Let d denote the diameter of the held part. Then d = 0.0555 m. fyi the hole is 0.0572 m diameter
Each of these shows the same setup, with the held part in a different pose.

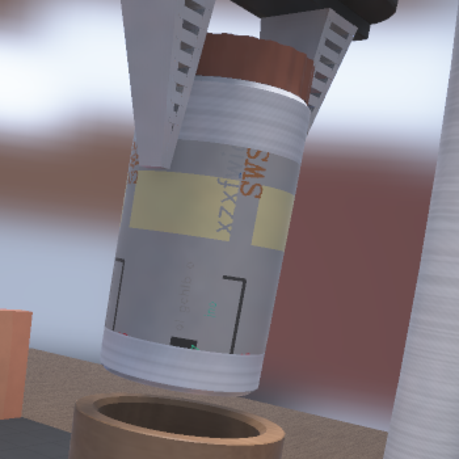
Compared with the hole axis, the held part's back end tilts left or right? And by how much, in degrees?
right, 1.9°
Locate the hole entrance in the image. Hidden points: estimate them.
(178, 415)
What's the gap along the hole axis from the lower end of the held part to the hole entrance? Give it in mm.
13.5 mm

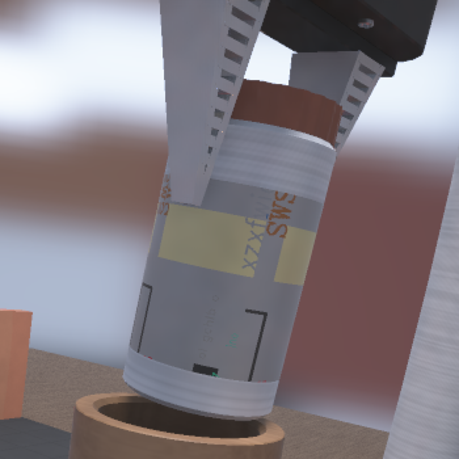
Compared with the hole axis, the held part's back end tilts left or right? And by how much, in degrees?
right, 4.7°
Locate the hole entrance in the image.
(178, 415)
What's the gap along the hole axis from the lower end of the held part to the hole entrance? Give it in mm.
5.4 mm

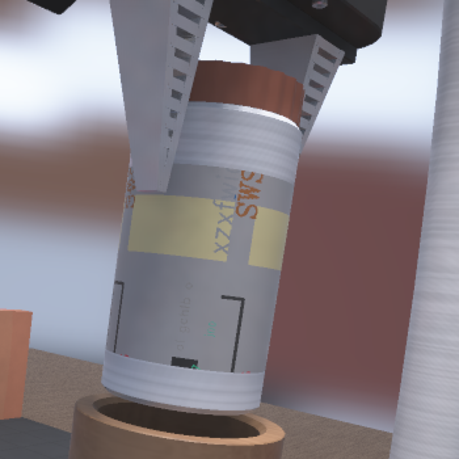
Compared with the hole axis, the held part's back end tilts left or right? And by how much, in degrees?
right, 0.3°
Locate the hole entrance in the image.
(178, 415)
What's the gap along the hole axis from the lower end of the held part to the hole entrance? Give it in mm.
6.3 mm

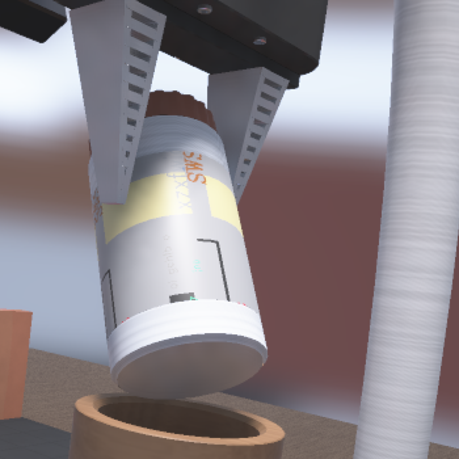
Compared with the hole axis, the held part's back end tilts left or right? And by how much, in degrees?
left, 15.6°
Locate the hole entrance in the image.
(178, 415)
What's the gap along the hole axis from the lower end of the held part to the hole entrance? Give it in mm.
15.0 mm

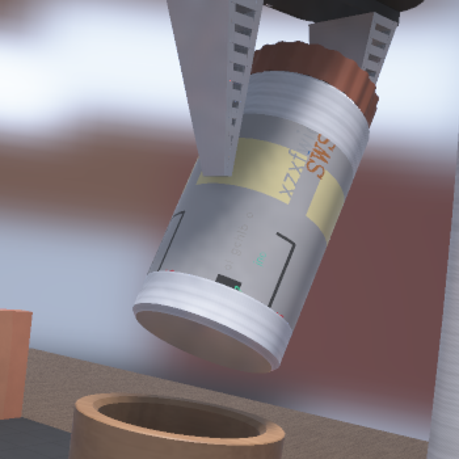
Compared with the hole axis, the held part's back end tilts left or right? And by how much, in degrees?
right, 14.3°
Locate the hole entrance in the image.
(178, 415)
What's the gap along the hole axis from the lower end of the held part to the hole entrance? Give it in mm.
25.8 mm

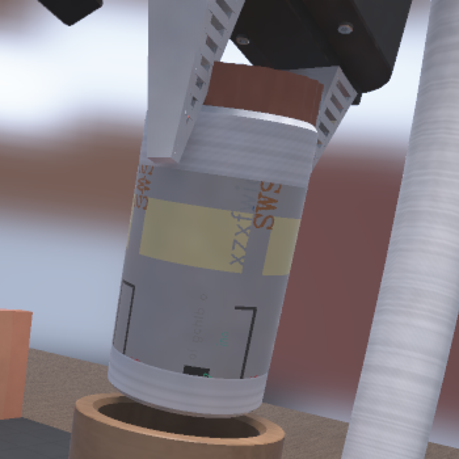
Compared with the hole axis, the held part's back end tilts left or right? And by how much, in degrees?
right, 2.2°
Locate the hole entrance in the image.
(178, 415)
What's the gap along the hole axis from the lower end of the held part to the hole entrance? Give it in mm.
7.9 mm

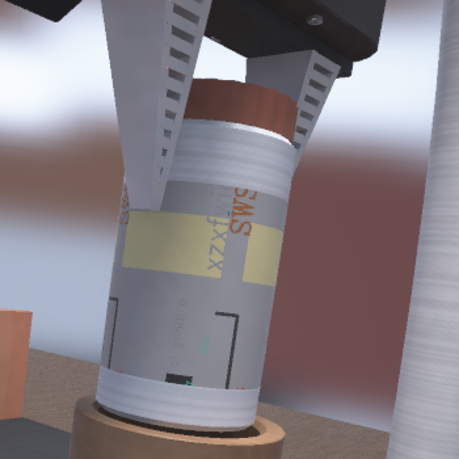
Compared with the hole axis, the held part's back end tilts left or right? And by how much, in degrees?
right, 0.1°
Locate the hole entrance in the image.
(178, 415)
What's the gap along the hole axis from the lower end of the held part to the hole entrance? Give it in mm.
0.7 mm

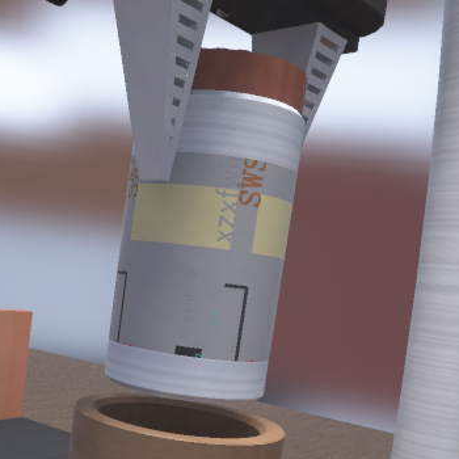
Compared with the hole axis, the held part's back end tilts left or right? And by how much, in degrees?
0.0°
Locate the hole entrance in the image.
(178, 415)
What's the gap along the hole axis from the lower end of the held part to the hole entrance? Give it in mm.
10.0 mm
